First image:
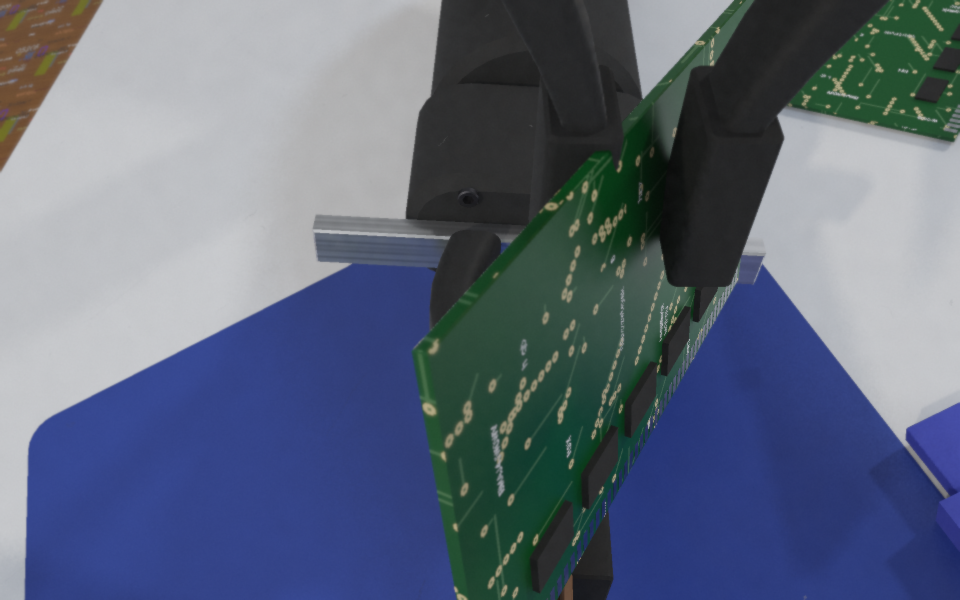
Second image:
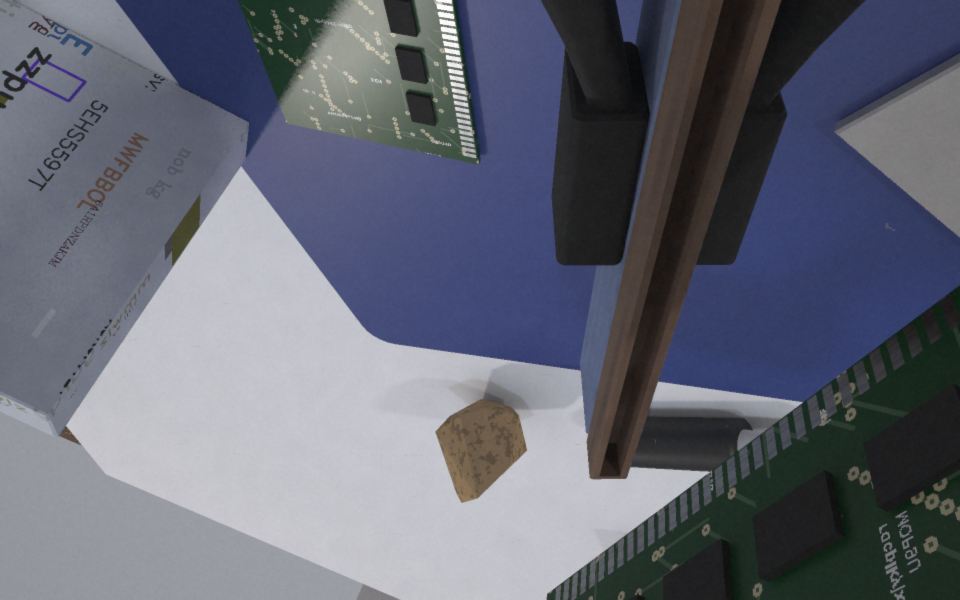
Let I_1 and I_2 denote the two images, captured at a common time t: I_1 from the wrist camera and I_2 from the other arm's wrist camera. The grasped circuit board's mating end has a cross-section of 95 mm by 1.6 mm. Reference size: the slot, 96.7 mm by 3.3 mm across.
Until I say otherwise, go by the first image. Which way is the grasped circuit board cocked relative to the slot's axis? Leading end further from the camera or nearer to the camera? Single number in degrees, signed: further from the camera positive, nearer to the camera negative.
-9.3
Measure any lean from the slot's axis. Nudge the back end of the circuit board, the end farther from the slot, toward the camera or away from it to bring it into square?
Toward the camera
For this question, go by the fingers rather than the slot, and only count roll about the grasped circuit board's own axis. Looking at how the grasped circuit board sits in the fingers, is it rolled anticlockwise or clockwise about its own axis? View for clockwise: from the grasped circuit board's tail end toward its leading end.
clockwise
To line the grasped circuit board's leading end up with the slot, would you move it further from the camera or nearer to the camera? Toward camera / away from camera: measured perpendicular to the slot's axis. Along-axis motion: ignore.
nearer
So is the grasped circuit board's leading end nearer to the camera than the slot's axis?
no
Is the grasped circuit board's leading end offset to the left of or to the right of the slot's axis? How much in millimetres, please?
8.8 mm right
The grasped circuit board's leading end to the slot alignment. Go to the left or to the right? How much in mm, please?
8.8 mm left
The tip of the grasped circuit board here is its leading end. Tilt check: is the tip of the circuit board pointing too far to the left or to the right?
right
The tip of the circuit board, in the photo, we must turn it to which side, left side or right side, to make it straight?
left
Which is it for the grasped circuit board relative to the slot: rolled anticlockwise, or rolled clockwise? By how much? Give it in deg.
28.1° clockwise
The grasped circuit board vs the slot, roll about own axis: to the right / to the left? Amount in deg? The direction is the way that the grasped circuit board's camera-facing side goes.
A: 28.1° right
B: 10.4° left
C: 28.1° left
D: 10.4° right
C
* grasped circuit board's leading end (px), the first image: [637, 448]
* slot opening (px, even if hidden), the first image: [552, 536]
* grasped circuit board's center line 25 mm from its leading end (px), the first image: [640, 322]
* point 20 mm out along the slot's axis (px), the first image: [567, 476]
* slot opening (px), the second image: [658, 303]
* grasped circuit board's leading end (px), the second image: [806, 405]
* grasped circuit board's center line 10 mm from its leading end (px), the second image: [821, 488]
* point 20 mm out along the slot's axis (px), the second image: [682, 460]
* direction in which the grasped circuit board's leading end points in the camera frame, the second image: [0.13, -0.67, 0.73]
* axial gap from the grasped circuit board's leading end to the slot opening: 17.4 mm
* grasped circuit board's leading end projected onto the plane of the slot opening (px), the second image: [771, 266]
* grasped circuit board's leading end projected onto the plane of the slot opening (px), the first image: [618, 501]
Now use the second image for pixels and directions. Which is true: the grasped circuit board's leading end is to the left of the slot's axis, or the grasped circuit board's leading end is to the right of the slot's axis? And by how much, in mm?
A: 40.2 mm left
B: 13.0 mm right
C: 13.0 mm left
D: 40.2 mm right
B
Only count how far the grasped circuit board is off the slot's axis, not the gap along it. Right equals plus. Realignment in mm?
-13.0 mm
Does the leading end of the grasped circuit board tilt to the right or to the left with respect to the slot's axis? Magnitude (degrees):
3.7° right
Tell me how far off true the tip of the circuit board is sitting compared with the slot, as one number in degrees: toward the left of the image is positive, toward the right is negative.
-3.7°
